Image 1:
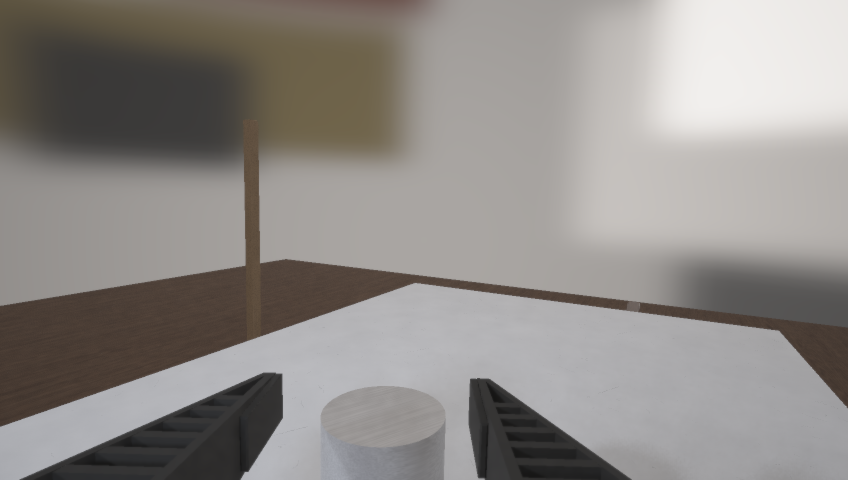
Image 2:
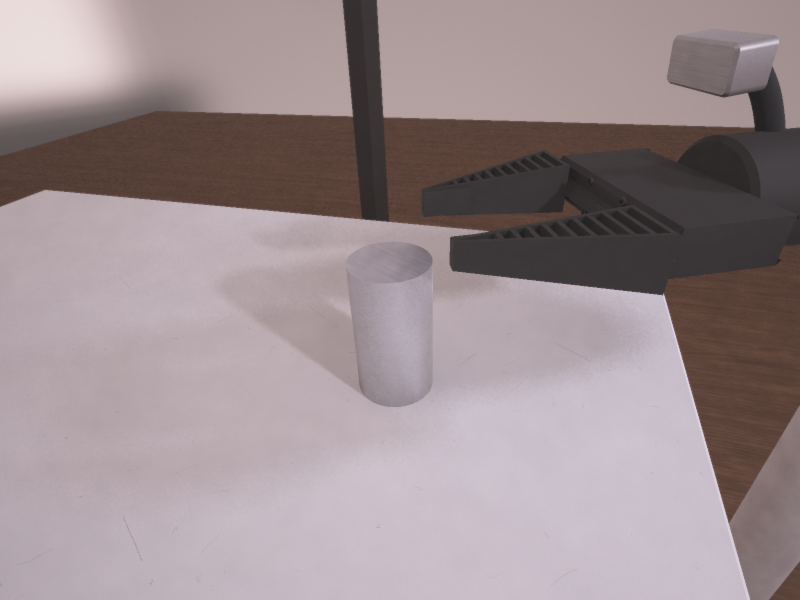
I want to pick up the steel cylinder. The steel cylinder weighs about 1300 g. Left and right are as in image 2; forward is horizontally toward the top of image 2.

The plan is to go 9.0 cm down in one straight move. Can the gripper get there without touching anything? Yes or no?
No
